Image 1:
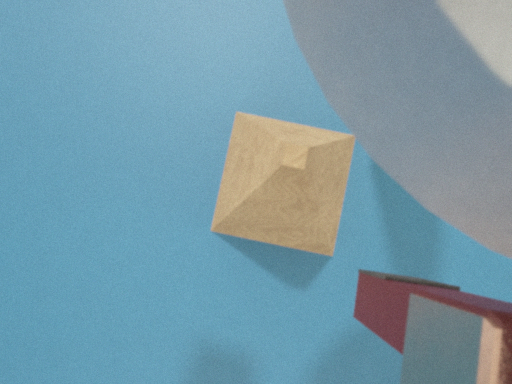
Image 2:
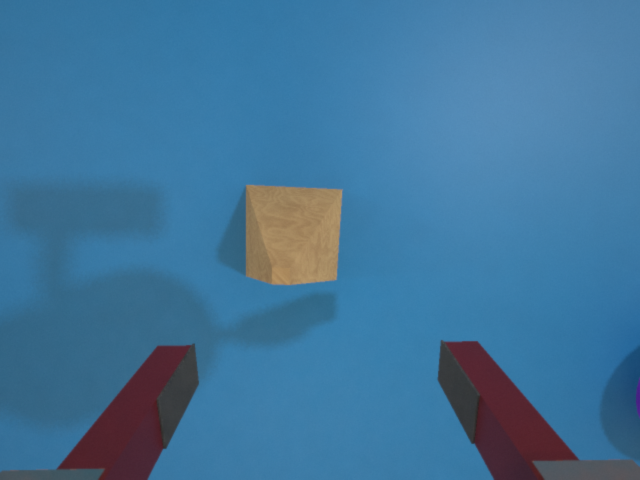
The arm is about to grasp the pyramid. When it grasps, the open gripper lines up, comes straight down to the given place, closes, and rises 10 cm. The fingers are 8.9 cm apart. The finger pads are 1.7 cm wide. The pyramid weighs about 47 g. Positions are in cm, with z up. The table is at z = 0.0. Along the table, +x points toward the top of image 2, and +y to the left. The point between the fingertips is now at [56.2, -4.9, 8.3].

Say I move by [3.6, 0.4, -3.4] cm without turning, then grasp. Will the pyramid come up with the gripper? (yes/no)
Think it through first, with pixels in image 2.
Open fingertips: [206, 246] and [410, 243]
Their height above the table: 4.9 cm
Way in: clear.
The fingers overlap it by 2.2 cm from their tips.
Width at the pads: 2.1 cm
Once gripped, the pads press on it about 20° from head-on.
Weight: about 47 g
Center of mass: [290, 242], 0.5 cm horizontally from the middle of where it's gripped
The pads can hold that.
Answer: yes
